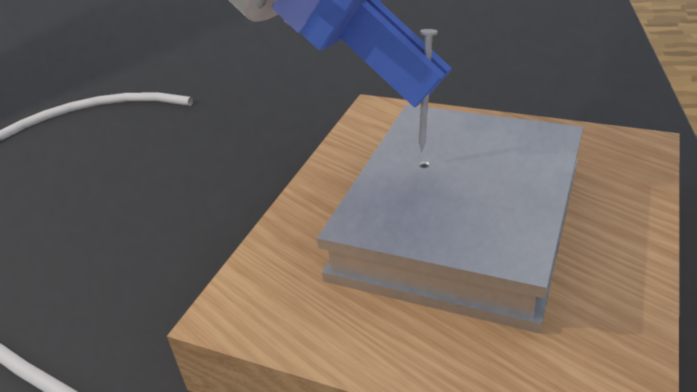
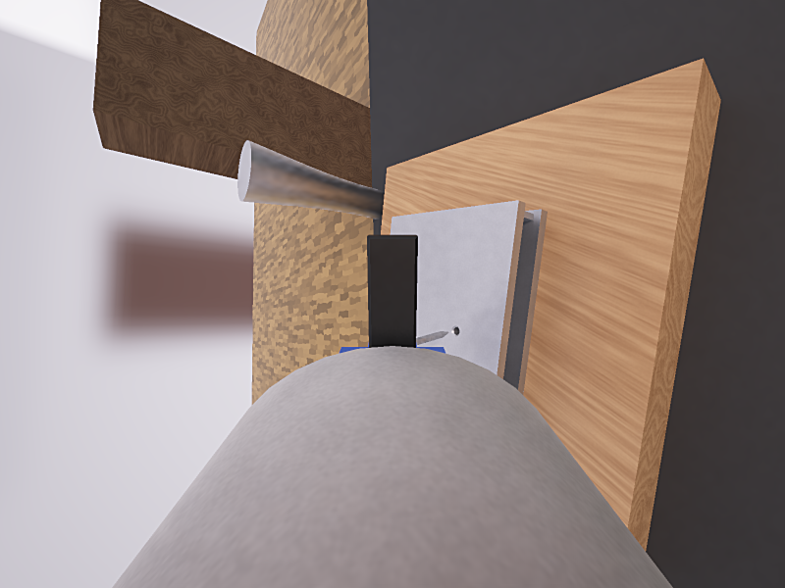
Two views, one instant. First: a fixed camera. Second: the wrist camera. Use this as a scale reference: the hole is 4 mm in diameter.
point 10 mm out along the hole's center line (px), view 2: (441, 331)
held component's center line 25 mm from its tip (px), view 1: (424, 101)
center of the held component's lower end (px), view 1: (421, 152)
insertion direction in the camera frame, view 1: [0.08, 0.80, 0.59]
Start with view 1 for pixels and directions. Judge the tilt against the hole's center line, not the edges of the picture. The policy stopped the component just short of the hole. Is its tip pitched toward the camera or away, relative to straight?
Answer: Its tip is pitched toward the camera.
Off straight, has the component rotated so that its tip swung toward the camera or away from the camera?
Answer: Toward the camera
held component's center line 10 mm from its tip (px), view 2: (433, 336)
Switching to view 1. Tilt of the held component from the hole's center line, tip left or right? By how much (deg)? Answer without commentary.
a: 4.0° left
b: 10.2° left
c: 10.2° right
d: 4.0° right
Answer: a
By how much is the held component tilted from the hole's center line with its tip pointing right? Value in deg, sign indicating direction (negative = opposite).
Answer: -4.0
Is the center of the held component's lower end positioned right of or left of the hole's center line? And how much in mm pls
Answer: 1.2 mm left
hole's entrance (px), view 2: (455, 331)
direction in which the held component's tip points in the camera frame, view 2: [0.81, -0.13, 0.57]
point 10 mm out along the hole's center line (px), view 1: (424, 146)
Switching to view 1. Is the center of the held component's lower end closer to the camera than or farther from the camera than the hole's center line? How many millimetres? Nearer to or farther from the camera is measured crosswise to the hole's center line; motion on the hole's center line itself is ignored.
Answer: 0.6 mm farther
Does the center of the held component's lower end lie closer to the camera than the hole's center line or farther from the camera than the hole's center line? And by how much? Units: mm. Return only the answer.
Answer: 0.6 mm farther
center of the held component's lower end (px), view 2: (448, 332)
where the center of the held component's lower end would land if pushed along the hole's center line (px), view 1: (421, 164)
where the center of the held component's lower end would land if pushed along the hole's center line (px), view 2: (457, 331)
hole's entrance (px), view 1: (424, 164)
